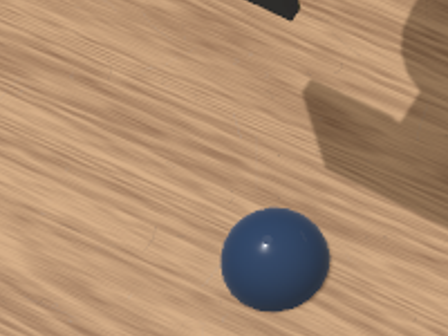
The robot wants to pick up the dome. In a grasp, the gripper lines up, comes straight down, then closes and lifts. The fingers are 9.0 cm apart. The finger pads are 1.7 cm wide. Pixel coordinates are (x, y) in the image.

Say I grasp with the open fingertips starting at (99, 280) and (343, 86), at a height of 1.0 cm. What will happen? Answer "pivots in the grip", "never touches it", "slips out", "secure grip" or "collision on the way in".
never touches it
